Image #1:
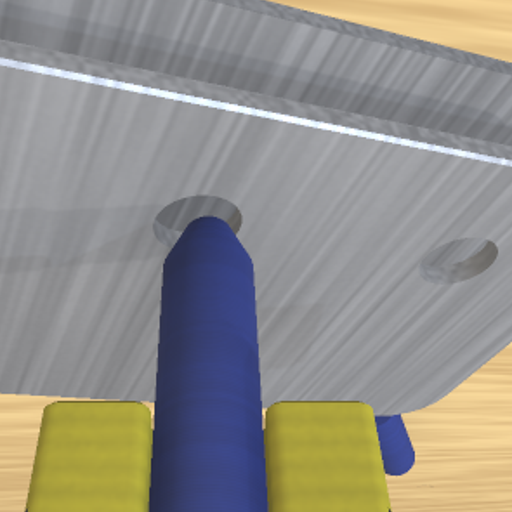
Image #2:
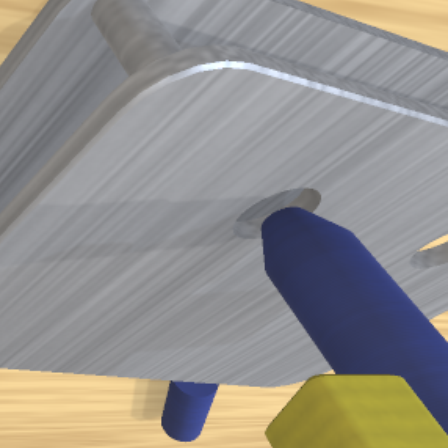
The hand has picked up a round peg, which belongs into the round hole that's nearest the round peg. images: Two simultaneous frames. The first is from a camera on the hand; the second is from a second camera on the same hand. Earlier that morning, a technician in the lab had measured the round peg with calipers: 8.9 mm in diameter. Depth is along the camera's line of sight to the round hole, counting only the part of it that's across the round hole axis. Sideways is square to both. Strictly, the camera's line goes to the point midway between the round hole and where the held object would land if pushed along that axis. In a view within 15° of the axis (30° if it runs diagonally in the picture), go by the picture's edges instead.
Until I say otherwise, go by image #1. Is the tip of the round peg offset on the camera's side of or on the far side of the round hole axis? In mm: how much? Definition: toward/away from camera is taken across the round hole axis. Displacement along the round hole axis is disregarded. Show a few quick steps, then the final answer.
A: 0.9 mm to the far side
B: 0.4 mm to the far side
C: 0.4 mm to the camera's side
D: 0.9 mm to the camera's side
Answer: Image #1: tip at [208, 233], round hole at [197, 224]
Image #2: tip at [283, 222], round hole at [276, 214]
Let g be the gap along the axis, d the offset away from image #1's camera, and s the offset to the right in image #1
s ≈ 1.0 mm
In image #1 it looks 1.0 mm out along the axis: 0.79 g + 0.62 d = 1.0
In image #2 it looks 0.2 mm across the axis (right is positive): -0.64 d + 0.77 s = 0.2
Solving: g = 0.6 mm, d = 0.9 mm
Answer: A
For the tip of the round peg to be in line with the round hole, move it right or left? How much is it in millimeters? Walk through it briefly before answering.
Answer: Tip at [208, 233], round hole at [197, 224]
Gap along the axis ≈ 0.6 mm
Pushed straight in, it lands at [207, 228]
Its miss has a component of 9.2 px right
Scale that way ≈ 9.69 px/mm
Offset = 9.2 / 9.69 = 0.9 mm
Answer: 0.9 mm left
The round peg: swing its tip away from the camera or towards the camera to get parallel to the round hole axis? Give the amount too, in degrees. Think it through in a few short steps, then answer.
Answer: If it were straight, the round peg would be seen about 53° from end-on
It's seen about 43° from end-on
Its tail end leans 53 - 43 = 10° towards the camera, so its tip points away from the camera
Answer: 10° towards
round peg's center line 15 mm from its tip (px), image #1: [208, 348]
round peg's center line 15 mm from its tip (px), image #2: [364, 326]
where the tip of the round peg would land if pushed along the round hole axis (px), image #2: [280, 218]
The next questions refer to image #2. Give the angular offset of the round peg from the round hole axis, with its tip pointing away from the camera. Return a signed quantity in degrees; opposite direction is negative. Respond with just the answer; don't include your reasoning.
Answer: 11
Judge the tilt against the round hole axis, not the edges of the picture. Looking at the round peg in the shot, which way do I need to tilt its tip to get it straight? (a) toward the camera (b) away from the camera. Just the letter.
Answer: a
